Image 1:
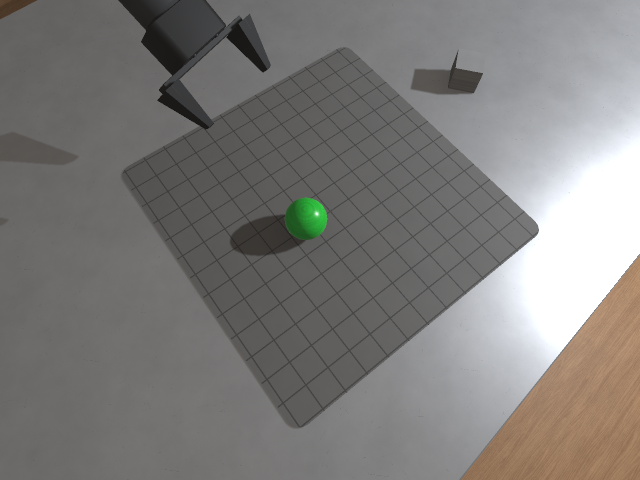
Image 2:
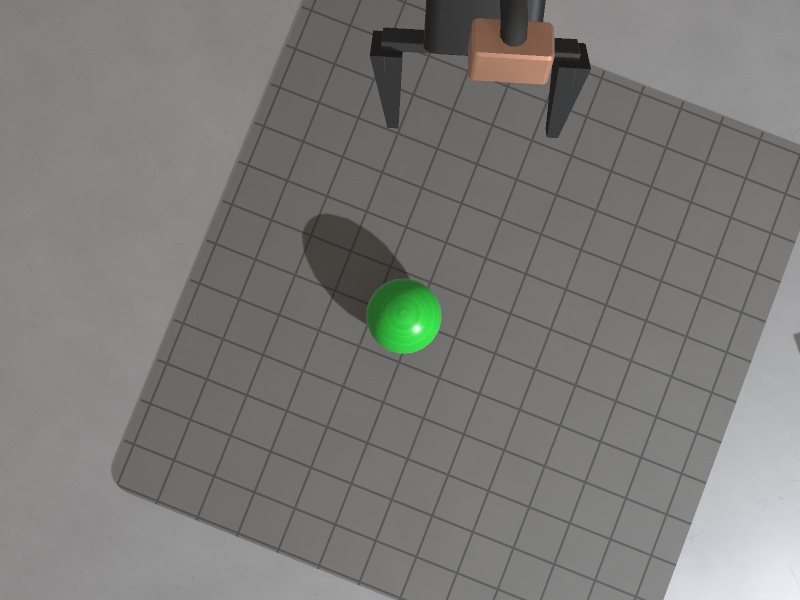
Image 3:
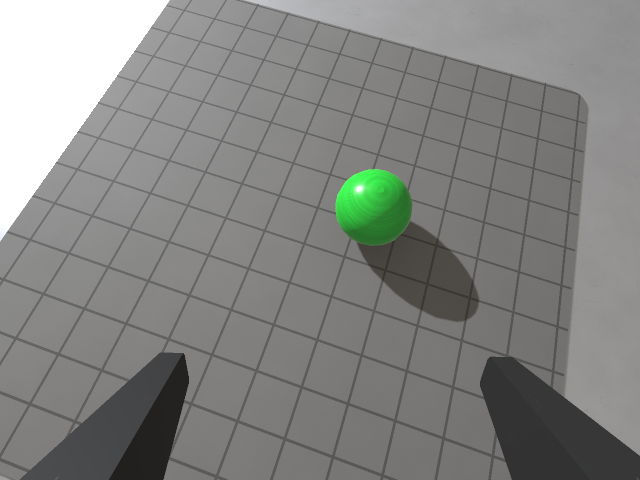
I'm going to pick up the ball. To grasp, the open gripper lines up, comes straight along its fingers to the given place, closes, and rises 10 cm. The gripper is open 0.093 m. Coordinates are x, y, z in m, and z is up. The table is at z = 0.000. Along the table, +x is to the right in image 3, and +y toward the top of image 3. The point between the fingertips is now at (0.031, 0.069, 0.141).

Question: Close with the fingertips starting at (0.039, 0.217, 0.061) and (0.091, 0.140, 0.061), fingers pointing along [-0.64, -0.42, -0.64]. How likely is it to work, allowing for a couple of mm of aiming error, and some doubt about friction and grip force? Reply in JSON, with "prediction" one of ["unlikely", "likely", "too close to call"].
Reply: {"prediction": "unlikely"}
